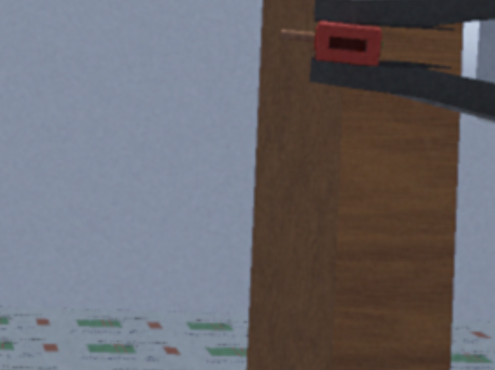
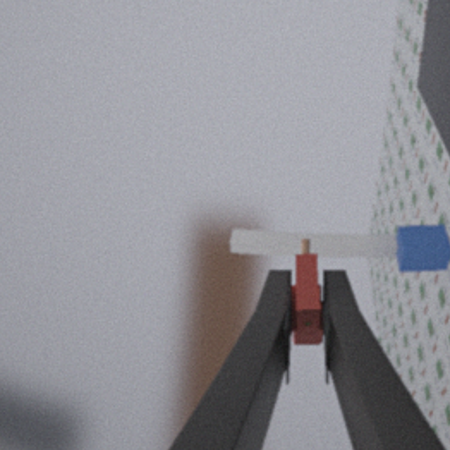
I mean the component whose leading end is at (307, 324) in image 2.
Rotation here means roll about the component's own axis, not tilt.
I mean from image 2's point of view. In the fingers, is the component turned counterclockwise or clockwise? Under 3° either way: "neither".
neither
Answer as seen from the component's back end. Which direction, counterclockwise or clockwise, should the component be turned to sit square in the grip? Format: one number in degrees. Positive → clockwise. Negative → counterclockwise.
1.7
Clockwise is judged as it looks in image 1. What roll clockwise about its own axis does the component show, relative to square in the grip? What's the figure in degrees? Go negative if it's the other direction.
1.7
